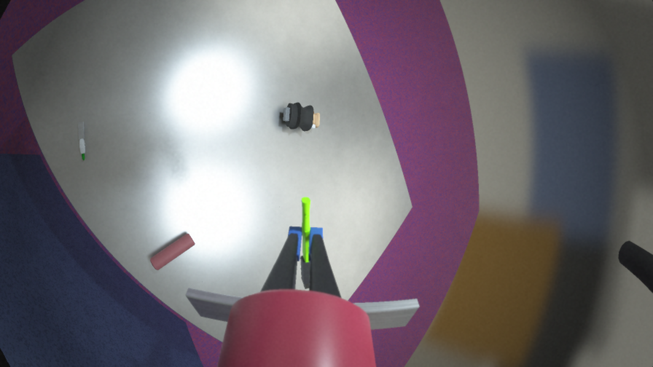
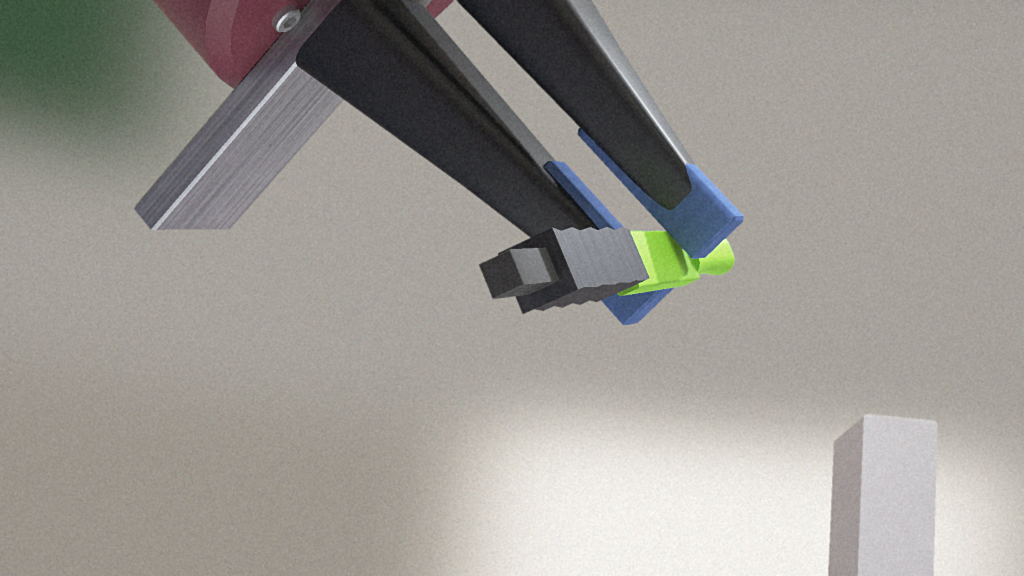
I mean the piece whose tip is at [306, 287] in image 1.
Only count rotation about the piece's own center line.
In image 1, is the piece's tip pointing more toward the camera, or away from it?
Away
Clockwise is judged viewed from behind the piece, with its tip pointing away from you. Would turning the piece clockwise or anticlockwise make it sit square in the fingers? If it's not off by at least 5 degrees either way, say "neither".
Clockwise
